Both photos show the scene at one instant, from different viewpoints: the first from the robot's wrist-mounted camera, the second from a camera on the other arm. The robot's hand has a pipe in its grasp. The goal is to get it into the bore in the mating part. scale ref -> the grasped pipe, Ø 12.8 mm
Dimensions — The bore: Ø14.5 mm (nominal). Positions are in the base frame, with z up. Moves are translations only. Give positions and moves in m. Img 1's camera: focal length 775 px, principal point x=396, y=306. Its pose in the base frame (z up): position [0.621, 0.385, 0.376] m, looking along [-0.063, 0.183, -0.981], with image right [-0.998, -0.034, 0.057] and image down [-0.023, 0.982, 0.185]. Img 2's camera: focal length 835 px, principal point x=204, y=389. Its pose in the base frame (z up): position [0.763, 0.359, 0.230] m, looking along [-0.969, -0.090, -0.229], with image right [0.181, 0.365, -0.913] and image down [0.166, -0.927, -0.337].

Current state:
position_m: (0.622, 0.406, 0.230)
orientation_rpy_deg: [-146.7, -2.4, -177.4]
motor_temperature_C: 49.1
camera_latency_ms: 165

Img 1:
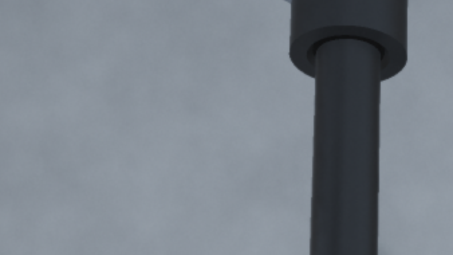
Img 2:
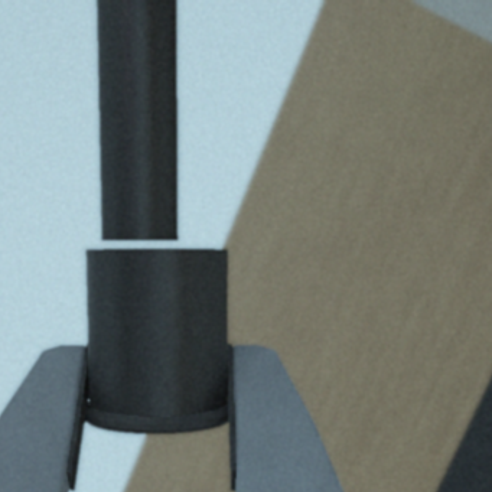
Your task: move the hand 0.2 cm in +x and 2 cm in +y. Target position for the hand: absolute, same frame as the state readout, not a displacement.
(0.624, 0.426, 0.230)
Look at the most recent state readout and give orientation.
[-146.7, -2.4, -177.4]
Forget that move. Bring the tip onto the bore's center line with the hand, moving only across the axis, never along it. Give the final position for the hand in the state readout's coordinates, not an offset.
(0.622, 0.407, 0.227)
